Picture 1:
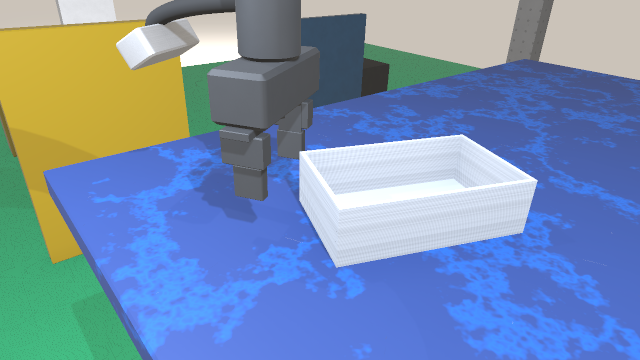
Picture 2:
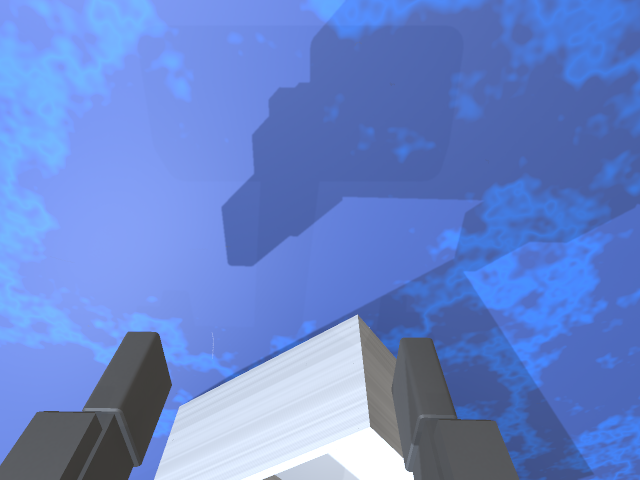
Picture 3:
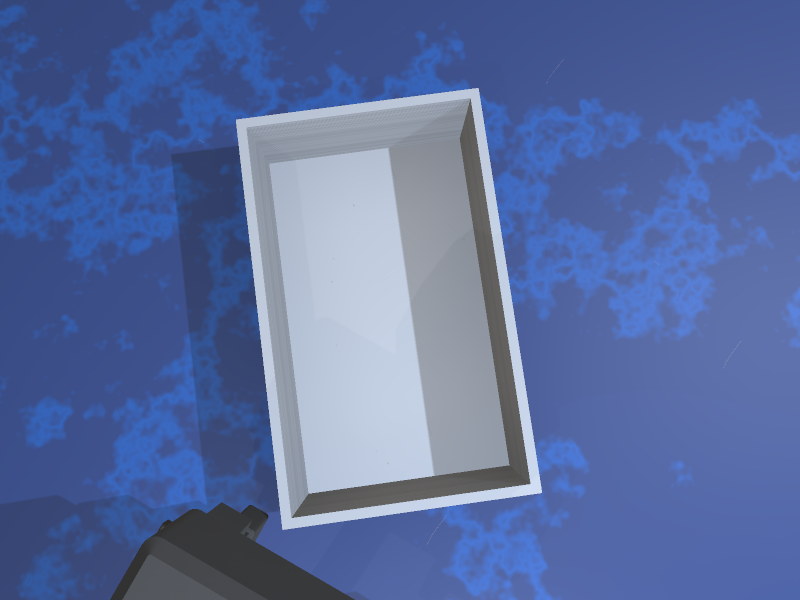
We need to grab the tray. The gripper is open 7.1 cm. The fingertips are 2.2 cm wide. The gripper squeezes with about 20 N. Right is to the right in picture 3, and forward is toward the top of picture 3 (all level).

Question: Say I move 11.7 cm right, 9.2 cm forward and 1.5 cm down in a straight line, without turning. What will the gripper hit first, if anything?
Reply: The tray
